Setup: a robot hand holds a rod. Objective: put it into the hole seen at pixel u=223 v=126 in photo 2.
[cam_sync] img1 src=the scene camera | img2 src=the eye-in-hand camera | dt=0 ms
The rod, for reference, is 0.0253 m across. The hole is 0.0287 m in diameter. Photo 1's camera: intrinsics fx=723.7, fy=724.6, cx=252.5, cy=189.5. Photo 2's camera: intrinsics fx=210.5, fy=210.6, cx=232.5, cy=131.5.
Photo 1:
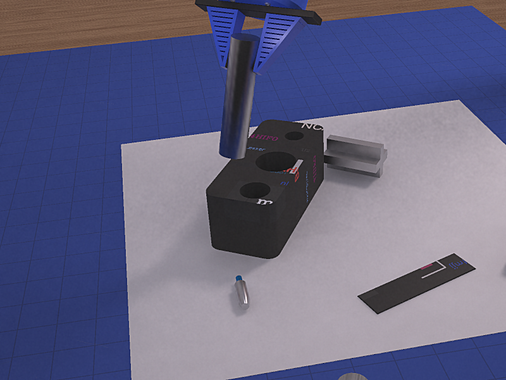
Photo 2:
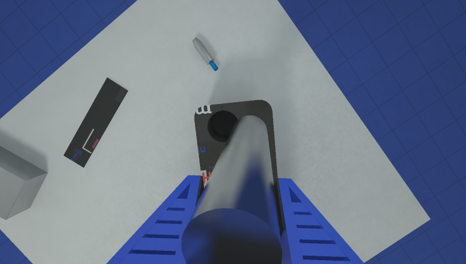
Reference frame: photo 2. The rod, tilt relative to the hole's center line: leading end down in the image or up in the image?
up
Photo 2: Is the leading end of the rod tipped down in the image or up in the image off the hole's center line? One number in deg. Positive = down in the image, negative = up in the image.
-9.2
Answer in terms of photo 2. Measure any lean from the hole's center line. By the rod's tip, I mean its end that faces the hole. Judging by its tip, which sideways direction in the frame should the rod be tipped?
Left
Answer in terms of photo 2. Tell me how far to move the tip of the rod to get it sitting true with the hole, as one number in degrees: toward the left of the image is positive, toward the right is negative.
6.4°
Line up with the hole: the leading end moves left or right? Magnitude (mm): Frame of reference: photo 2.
left, 21.5 mm
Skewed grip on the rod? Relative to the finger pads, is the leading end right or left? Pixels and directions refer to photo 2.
right
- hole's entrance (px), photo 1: (254, 190)
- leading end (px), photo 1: (232, 153)
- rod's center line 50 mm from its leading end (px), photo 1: (238, 101)
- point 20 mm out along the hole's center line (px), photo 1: (253, 171)
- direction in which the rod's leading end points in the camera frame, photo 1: [-0.12, 0.89, 0.44]
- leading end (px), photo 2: (249, 132)
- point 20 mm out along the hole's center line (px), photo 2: (221, 128)
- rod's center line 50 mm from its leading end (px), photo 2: (245, 159)
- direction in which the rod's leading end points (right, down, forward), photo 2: [0.12, -0.28, 0.95]
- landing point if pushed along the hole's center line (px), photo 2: (247, 127)
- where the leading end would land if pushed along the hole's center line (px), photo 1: (235, 185)
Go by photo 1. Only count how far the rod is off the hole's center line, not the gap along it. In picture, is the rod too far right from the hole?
No
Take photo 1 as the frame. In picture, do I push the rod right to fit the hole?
Yes
